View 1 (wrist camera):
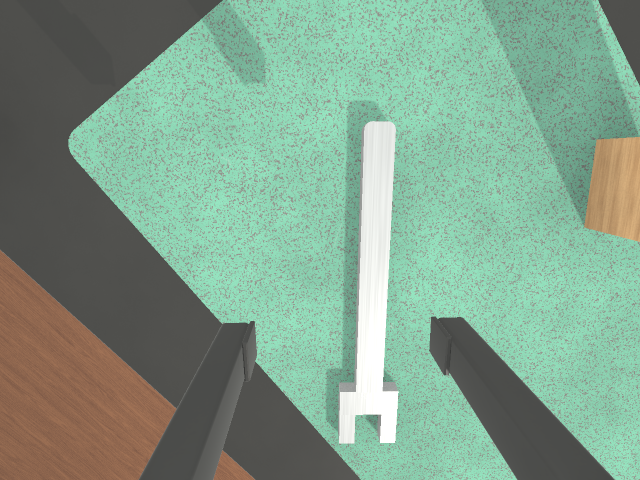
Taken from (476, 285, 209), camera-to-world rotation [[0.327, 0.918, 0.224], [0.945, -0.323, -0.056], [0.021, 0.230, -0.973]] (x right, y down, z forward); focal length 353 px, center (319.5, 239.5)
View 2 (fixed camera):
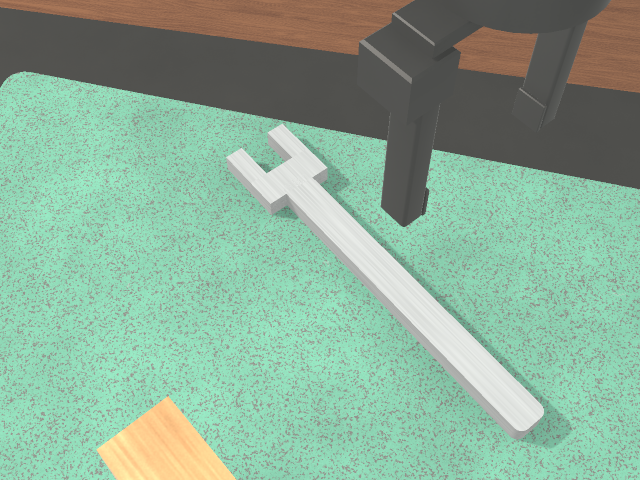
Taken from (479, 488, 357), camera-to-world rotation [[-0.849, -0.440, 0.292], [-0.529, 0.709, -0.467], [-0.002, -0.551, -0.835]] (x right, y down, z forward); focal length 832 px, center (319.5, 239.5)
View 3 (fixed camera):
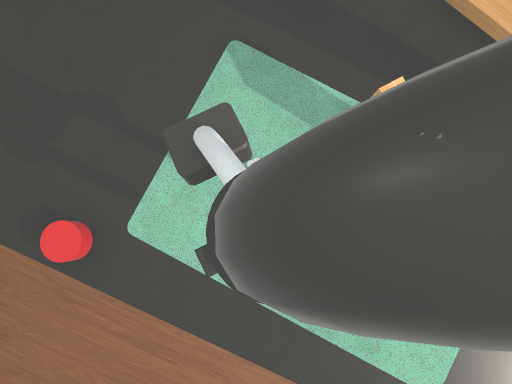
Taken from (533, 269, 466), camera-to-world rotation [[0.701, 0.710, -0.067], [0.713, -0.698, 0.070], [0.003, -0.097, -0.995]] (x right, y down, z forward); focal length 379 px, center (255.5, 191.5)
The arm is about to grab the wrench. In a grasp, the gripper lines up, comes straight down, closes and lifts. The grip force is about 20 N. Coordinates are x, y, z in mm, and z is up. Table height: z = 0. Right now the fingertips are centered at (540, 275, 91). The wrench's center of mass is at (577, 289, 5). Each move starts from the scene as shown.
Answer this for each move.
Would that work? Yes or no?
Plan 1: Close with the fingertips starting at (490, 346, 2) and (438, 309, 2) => No
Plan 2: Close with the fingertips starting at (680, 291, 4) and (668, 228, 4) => No
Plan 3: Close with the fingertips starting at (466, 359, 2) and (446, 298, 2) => No
